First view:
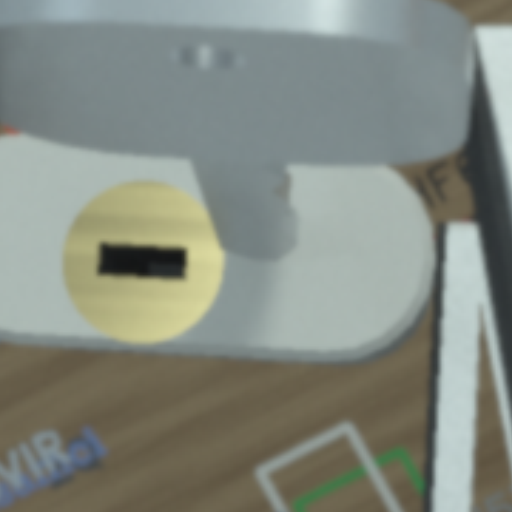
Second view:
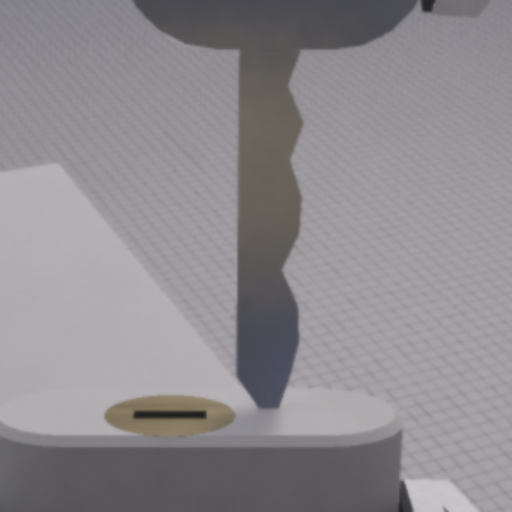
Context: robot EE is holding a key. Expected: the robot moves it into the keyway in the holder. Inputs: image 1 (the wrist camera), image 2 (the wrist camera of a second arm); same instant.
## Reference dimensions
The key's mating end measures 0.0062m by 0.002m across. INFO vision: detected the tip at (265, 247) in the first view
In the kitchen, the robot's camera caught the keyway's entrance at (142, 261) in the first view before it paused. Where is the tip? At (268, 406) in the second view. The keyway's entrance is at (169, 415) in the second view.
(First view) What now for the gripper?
Swing the key's rear end 9° toward the bottom of the picture, pivoting on its tip. Move the key 9.3 mm to the left and 1.0 mm toward the bottom of the picture. Then guide it straight in.
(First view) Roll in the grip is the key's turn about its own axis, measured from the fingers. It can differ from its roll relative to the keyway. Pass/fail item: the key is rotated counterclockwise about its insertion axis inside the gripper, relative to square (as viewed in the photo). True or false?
False
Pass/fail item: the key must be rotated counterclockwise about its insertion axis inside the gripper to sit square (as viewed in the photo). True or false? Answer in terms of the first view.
True
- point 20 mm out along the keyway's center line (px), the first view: (106, 246)
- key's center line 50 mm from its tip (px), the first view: (216, 54)
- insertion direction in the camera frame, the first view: [0.05, 0.15, 0.99]
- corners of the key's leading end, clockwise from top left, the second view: (257, 405), (277, 405), (278, 408), (258, 408)
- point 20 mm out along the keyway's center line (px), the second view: (168, 198)
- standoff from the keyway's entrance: 0.3 mm
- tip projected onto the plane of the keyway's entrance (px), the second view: (268, 409)
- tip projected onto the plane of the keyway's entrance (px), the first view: (266, 247)
